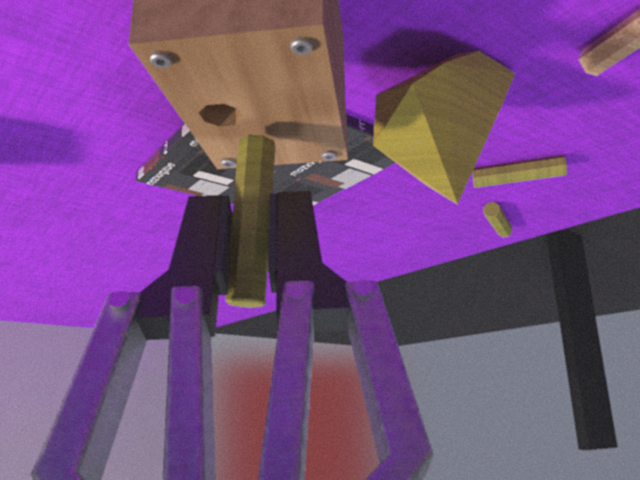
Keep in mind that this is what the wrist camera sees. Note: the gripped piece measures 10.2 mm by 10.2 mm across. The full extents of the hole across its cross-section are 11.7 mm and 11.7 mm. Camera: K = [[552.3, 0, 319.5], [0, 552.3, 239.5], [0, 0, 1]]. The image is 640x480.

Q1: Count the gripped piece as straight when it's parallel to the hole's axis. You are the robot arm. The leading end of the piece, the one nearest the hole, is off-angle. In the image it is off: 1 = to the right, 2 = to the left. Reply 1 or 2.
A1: 1
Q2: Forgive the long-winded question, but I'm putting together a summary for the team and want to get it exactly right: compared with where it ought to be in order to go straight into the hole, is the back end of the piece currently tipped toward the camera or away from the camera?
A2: Away
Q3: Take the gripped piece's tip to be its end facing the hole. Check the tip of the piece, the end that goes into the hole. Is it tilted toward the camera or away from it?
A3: Toward the camera
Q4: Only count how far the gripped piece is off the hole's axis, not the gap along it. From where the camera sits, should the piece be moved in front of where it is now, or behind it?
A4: in front
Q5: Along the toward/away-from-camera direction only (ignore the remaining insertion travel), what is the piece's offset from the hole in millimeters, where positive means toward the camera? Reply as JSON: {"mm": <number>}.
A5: {"mm": -5.7}
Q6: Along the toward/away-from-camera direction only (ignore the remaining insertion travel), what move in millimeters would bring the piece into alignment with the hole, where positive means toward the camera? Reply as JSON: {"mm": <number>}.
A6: {"mm": 5.7}
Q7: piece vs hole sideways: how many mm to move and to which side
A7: 10.4 mm, left
